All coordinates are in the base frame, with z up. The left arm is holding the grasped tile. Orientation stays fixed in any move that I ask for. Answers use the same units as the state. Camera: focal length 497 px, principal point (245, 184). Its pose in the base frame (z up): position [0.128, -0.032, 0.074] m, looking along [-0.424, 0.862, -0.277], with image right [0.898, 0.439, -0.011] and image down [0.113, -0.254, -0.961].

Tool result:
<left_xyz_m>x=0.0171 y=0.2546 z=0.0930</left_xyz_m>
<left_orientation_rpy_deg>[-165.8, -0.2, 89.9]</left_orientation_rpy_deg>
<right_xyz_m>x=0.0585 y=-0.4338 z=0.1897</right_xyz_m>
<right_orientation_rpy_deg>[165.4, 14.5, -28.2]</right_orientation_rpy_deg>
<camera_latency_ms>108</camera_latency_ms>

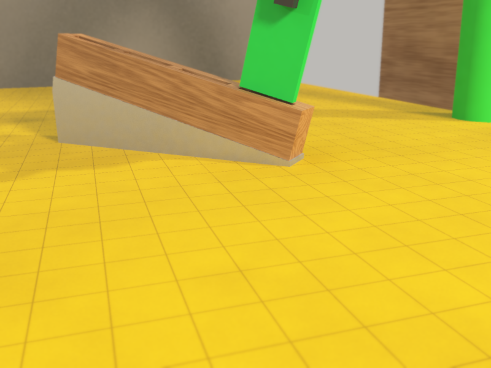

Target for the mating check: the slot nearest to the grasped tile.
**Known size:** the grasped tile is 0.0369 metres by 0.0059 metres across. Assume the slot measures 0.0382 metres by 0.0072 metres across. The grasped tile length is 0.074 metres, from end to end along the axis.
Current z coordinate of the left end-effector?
0.0930 m
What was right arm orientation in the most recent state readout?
[165.4, 14.5, -28.2]
